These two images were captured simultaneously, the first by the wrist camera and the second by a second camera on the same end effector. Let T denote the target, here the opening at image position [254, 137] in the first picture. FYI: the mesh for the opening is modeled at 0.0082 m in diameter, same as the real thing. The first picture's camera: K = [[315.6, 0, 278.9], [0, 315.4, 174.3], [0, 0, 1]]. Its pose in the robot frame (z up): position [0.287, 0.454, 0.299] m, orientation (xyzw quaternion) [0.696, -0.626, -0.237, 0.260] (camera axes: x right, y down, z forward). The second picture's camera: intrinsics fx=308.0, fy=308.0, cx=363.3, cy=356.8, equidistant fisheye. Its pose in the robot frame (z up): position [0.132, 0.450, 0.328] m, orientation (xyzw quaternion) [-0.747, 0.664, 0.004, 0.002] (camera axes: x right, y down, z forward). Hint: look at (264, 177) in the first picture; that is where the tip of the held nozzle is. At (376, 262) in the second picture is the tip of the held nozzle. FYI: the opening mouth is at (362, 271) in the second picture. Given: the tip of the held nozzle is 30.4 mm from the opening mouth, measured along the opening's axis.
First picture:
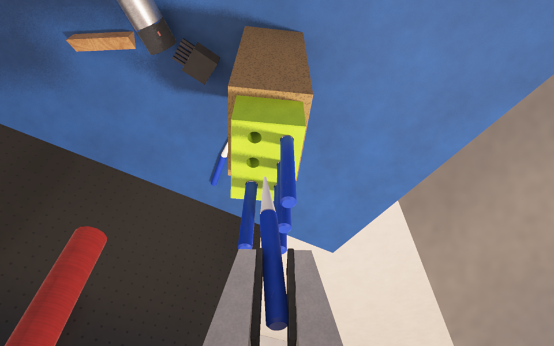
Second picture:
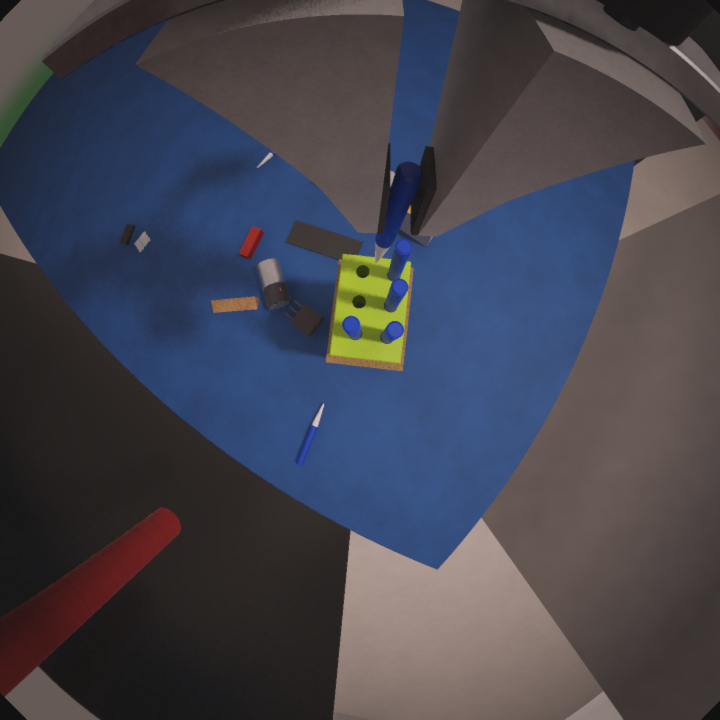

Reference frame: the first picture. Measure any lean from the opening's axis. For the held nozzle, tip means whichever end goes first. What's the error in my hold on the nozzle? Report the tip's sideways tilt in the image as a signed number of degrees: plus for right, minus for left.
-5°
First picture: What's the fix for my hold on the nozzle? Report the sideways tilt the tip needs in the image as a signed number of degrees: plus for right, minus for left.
5°
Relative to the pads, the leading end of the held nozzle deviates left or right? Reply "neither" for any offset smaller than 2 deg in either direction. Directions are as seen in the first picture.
left
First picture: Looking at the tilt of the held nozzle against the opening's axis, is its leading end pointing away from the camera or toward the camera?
away
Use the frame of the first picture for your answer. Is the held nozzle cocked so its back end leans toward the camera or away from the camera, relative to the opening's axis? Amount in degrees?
4 deg toward
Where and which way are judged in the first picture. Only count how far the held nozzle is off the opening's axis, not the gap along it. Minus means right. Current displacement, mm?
-7 mm
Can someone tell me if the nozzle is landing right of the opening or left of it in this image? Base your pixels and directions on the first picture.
It's landing right of it.
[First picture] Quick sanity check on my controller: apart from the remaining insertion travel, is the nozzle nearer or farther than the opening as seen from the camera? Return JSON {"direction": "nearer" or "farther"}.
{"direction": "farther"}
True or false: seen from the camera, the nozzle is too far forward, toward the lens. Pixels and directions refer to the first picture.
False
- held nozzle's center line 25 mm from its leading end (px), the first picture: (268, 212)
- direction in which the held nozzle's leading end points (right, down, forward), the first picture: [-0.09, -0.62, 0.78]
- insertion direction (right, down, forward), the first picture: [0.00, -0.66, 0.75]
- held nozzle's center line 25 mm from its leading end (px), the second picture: (383, 242)
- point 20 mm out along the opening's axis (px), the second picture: (362, 261)
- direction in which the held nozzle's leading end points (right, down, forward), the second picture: [-0.09, 0.05, 0.99]
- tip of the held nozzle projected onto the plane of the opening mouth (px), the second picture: (374, 277)
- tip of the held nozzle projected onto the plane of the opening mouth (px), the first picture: (266, 142)
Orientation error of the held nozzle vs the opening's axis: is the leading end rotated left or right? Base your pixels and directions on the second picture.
left
